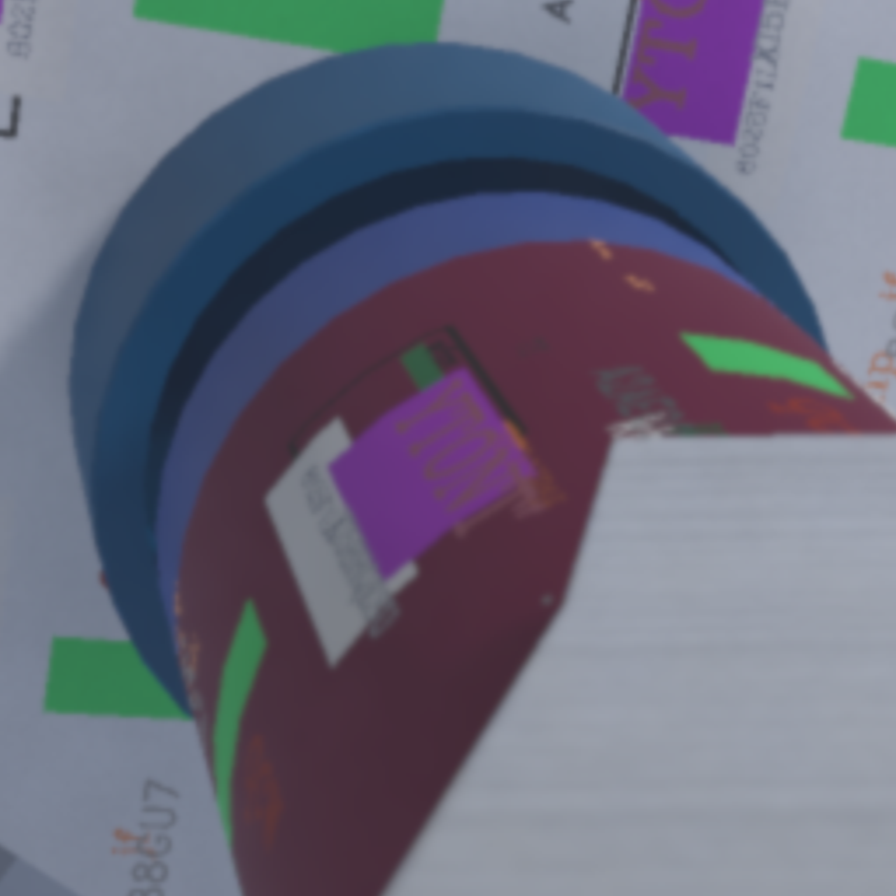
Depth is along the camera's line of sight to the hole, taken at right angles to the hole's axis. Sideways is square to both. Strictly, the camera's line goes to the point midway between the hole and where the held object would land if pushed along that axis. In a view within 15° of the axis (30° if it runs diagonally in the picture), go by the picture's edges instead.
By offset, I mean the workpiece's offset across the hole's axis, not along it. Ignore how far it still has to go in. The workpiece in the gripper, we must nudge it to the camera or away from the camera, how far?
Away from the camera, 2 mm.

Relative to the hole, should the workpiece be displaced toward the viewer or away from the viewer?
Away from the viewer

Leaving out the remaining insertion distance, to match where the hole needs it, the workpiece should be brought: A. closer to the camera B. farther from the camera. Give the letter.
B
